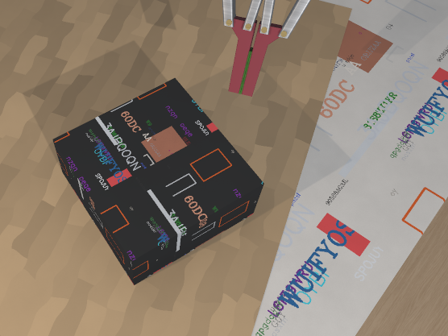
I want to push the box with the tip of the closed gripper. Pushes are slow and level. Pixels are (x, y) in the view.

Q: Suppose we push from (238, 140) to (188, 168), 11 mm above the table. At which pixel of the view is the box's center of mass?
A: (155, 177)

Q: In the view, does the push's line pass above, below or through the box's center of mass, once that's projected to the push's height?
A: Through it

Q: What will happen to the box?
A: It slides along with almost no turn.
